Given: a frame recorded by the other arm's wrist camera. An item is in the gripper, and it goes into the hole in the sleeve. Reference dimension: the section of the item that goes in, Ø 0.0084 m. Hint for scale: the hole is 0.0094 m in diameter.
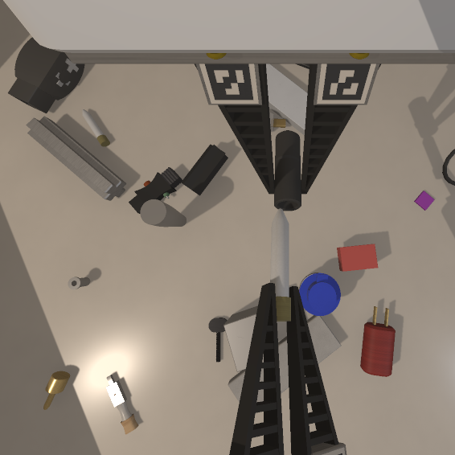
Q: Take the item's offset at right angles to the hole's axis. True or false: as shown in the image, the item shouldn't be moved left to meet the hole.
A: True
